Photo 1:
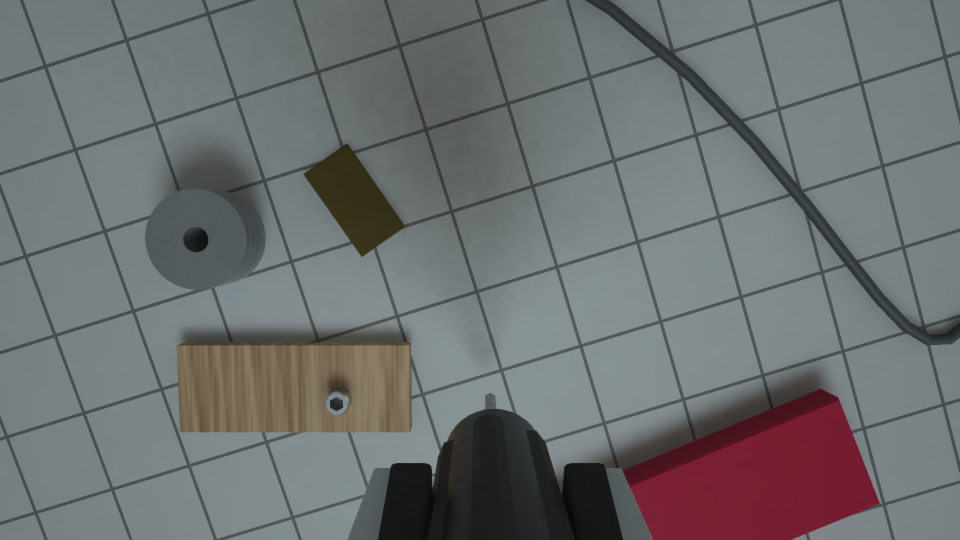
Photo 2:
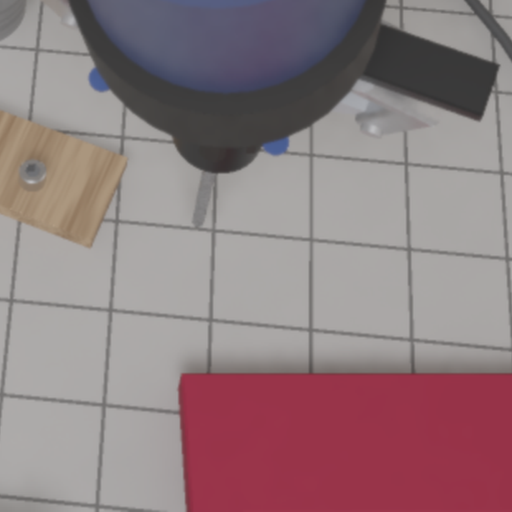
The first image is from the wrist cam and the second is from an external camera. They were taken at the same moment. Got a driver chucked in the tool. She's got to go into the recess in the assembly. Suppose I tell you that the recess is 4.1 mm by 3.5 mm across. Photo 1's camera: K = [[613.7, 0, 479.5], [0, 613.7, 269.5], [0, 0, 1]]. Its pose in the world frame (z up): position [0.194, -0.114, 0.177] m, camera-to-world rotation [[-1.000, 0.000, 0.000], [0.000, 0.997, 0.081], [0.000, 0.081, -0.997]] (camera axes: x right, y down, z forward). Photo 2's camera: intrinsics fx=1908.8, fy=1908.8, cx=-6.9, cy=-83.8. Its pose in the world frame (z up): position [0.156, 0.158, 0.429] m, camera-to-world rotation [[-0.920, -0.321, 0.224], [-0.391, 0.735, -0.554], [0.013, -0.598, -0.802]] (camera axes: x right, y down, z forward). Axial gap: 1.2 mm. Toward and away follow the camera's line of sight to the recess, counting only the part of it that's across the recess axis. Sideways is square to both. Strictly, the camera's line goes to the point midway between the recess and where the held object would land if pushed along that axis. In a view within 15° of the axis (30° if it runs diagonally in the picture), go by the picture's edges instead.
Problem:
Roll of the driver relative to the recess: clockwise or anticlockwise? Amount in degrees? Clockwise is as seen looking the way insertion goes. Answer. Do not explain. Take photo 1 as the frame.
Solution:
0°
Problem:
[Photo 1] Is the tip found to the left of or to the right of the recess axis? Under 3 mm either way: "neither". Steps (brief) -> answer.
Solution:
Tip at (490, 398), recess at (336, 404)
Gap along the axis ≈ 1.2 mm
Pushed straight in, it lands at (490, 396)
Its miss has a component of 141.4 px to the right
Scale that way ≈ 3.59 px/mm
Offset = 141.4 / 3.59 = 39.4 mm
So: Right
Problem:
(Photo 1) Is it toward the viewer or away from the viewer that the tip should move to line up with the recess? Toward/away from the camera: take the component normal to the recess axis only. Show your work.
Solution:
Photo 1: tip at (490, 398), recess at (336, 404)
Photo 2: tip at (198, 222), recess at (32, 170)
Let g be the gap along the axis, d the offset away from photo 1's camera, and s the offset to the right in photo 1
s ≈ 39.4 mm
In photo 1 it looks -25.7 mm out along the axis: 0.36 g + 0.89 d - 0.28 s = -25.7
In photo 2 it looks -10.1 mm out along the axis: 0.49 g - 0.67 d - 0.56 s = -10.1
Solving: g = 1.2 mm, d = -17.0 mm
So: Away
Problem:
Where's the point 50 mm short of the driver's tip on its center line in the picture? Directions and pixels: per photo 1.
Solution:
(494, 471)
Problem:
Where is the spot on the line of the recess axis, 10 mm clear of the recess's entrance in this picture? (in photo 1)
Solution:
(327, 415)
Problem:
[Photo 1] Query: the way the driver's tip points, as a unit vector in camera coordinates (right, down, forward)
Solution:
[0.00, -0.08, 1.00]
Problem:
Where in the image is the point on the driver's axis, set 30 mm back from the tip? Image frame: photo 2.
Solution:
(211, 161)
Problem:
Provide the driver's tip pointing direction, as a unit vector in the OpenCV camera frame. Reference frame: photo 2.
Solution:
[-0.02, 0.60, 0.80]
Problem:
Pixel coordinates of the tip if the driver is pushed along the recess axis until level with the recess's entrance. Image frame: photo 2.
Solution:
(197, 224)
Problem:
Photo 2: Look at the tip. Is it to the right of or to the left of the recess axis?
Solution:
Right
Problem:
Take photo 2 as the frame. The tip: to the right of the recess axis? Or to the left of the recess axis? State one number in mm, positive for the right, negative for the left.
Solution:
42.0
